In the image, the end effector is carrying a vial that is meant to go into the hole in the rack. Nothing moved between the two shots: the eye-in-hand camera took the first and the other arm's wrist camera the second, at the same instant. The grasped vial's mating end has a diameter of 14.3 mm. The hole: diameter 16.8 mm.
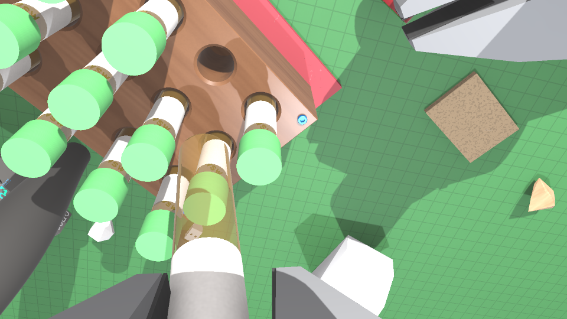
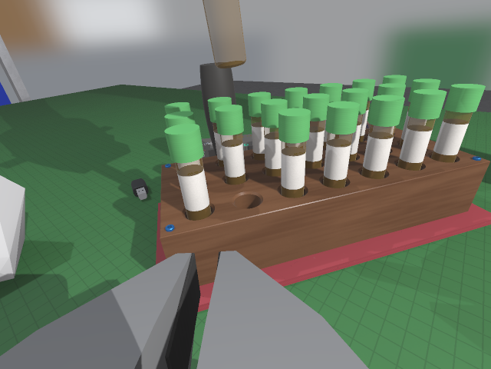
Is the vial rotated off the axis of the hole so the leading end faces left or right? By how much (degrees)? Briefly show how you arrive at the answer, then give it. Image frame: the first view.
Leading end at (203, 153)
50 mm back along its center line: (207, 285)
If it were straight, that would be at (169, 287)
The difference has a component of 35.8 px right
At about 5.21 px/mm, that's 35.8 / 5.21 = 6.9 mm
Its tail end leans asin(6.9 / 50) = 8° that way, so its leading end points left
Answer: 8° left
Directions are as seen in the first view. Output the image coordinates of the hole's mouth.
(215, 65)
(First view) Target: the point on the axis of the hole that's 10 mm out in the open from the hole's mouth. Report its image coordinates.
(212, 73)
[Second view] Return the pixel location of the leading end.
(231, 64)
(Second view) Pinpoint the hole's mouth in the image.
(247, 199)
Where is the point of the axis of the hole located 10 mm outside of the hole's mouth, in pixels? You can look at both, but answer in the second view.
(246, 185)
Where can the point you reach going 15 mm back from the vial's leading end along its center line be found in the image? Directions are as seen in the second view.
(224, 25)
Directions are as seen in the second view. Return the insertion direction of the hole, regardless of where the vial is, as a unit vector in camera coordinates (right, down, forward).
[0.07, 0.87, 0.50]
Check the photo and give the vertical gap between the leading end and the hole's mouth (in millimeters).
76.2
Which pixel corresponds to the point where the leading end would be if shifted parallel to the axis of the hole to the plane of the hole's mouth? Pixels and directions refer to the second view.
(243, 203)
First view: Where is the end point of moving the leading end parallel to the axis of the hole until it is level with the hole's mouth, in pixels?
(226, 65)
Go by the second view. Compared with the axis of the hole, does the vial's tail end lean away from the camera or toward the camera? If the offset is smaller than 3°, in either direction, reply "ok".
Toward
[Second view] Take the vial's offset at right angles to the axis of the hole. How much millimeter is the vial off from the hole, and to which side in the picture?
2.4 mm to the left
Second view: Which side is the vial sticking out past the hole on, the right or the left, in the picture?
left
